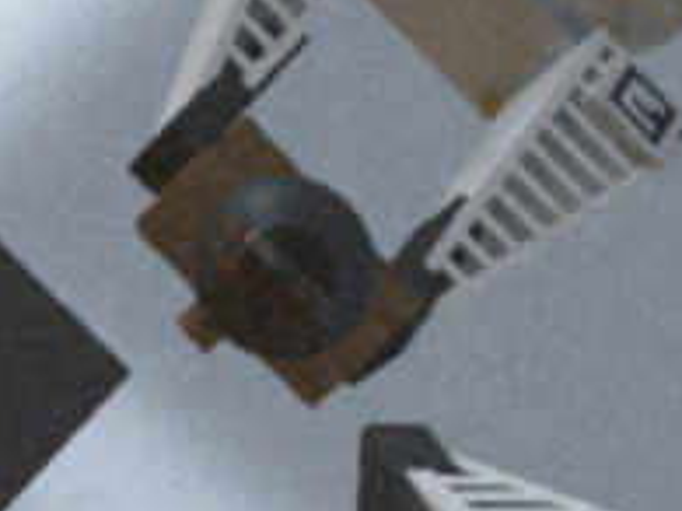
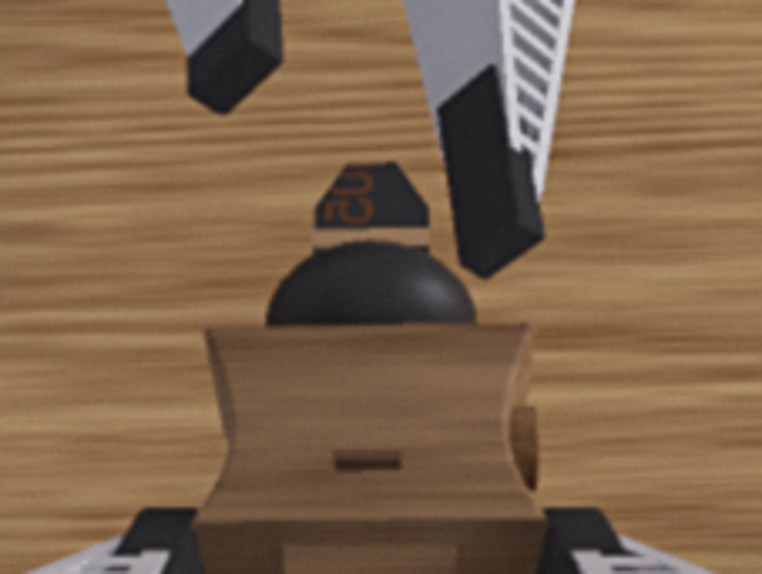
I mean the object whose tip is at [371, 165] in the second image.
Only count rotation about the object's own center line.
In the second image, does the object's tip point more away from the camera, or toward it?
away
